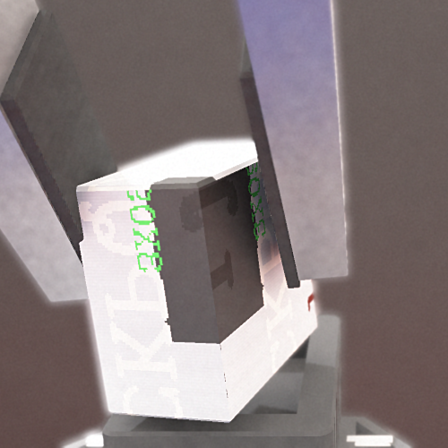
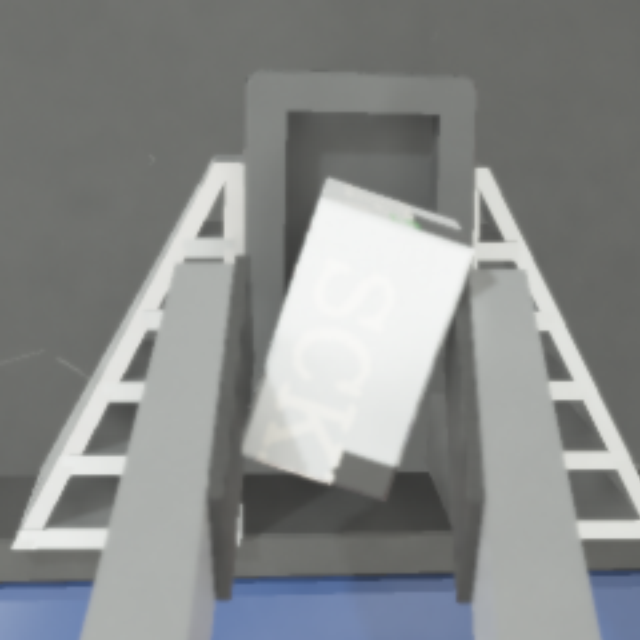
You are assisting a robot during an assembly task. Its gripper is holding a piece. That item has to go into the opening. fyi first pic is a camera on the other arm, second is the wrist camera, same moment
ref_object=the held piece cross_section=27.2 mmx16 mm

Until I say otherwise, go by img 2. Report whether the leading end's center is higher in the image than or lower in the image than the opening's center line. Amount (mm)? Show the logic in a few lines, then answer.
Leading end at [354, 307], opening at [360, 236]
Gap along the axis ≈ 2.9 mm
Pushed straight in, it lands at [352, 302]
Its miss has a component of 66.7 px down in the image
Scale that way ≈ 8.22 px/mm
Offset = 66.7 / 8.22 = 8.1 mm
Answer: 8.1 mm lower

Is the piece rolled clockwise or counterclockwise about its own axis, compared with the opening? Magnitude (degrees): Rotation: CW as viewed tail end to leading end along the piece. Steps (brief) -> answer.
Across its leading end, its midline runs from [294, 287] to [414, 326]
Matched to the opening, that would run from [291, 305] to [417, 308]
So it's rolled about 18° clockwise
Answer: 18° clockwise

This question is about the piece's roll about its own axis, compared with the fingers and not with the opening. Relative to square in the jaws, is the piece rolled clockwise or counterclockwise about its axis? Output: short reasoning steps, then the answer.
Across its leading end, its midline runs from [294, 287] to [414, 326]
Square in the fingers, that would run from [291, 305] to [417, 308]
So it's rolled about 18° clockwise
Answer: Clockwise

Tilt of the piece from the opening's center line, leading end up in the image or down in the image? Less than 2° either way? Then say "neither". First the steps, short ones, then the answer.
Leading end at [354, 307]
20 mm back along its center line: [354, 339]
If it were straight, that would be at [372, 339]
The difference has a component of 0.4 px up in the image
At about 9.38 px/mm, that's 0.4 / 9.38 = 0.0 mm
Its tail end leans asin(0.0 / 20) = 0° that way
Answer: neither

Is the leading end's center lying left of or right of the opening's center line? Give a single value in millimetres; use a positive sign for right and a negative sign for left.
-1.1

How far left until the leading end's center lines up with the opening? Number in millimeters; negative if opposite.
-1.1

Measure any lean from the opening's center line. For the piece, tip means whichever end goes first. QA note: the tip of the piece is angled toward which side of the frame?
Right
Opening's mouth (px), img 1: [240, 363]
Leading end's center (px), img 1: [223, 368]
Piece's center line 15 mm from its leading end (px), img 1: [208, 258]
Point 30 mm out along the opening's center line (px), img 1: [233, 152]
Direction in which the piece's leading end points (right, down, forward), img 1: [0.09, 0.97, 0.21]
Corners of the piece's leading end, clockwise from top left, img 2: [330, 182], [450, 223], [378, 428], [259, 389]
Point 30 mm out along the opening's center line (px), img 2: [389, 272]
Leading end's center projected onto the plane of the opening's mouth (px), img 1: [224, 389]
